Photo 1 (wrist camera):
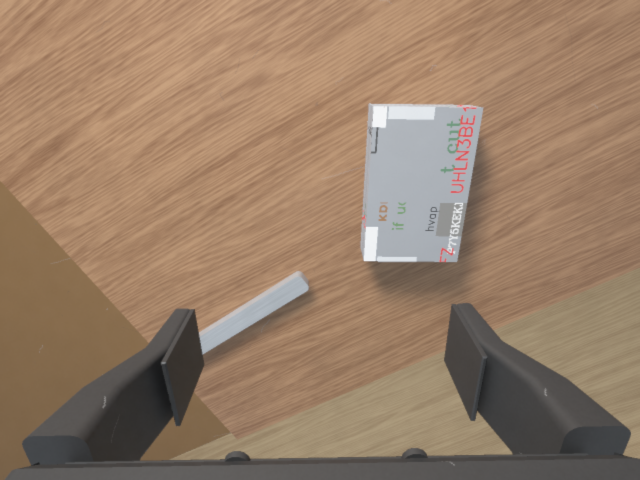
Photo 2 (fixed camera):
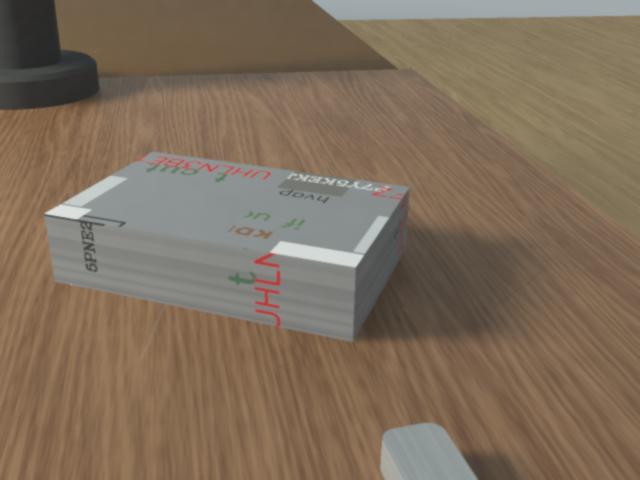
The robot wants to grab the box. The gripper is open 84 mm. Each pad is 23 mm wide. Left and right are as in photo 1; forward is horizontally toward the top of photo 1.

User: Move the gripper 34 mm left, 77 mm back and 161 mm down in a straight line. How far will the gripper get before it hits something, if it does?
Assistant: All the way
